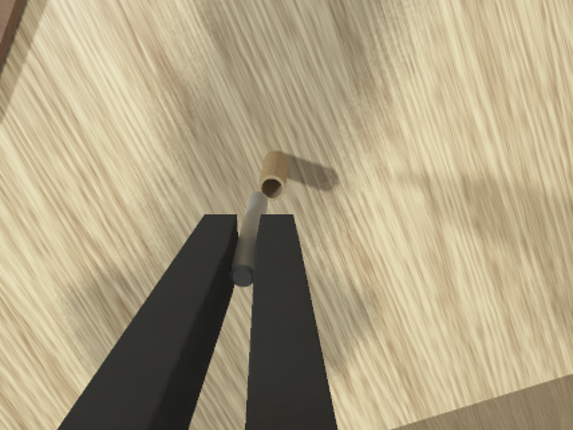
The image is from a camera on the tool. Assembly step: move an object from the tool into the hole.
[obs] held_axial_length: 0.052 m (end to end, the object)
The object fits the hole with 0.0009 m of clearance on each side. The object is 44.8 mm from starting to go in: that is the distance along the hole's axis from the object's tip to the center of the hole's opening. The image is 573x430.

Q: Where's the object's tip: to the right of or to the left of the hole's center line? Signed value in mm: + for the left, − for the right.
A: +4
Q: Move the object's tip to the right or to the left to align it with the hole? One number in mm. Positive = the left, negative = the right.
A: -4
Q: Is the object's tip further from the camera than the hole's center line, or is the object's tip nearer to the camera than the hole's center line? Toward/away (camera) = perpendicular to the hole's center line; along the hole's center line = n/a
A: Nearer
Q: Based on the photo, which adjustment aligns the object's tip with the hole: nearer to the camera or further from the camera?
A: Further
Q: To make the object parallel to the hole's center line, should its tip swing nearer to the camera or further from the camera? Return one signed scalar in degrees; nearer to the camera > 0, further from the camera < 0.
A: 0
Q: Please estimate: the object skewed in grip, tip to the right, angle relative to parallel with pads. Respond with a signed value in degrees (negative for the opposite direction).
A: 0
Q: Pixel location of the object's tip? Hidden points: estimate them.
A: (258, 199)
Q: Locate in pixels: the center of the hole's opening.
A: (271, 188)
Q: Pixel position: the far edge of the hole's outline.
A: (270, 197)
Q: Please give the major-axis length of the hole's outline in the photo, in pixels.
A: 21
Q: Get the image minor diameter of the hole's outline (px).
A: 19
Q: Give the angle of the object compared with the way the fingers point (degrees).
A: 0
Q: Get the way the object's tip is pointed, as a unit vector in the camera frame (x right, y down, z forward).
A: [0.00, -0.43, 0.90]
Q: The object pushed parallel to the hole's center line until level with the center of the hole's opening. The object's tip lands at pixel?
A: (267, 156)
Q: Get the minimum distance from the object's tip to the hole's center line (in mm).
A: 13
